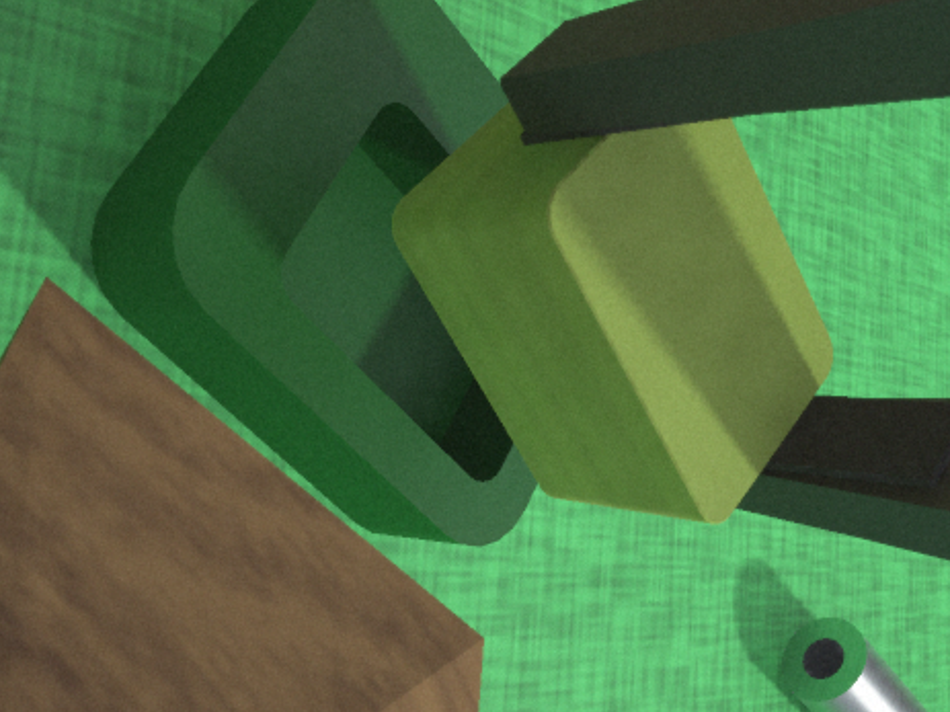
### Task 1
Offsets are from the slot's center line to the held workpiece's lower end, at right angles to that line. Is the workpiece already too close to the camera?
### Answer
No

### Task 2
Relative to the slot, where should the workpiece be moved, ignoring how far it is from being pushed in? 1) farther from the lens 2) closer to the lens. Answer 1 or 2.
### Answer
2

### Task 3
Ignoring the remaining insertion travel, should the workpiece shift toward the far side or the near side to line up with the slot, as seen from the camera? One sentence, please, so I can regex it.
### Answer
It should shift toward the near side.

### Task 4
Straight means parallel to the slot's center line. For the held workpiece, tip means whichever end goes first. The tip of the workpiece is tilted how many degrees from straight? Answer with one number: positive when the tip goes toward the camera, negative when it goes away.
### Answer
-4°

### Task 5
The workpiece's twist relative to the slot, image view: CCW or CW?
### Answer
CW

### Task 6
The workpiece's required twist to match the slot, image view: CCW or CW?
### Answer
CCW

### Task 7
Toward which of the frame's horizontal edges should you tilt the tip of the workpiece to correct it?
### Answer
Toward the bottom edge

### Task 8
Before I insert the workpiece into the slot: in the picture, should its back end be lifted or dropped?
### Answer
Lifted
